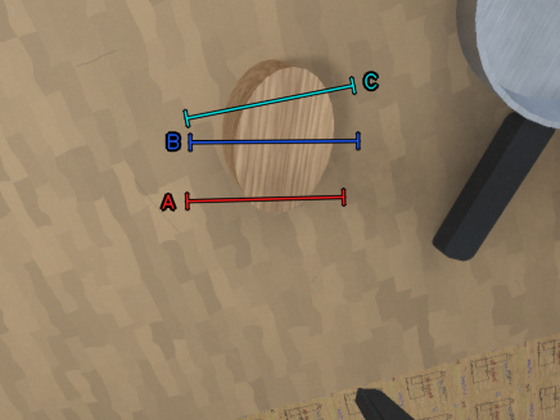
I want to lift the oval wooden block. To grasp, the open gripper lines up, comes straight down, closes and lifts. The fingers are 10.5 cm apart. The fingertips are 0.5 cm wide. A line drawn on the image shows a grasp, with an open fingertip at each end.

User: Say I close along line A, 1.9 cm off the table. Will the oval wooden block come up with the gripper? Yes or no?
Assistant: No
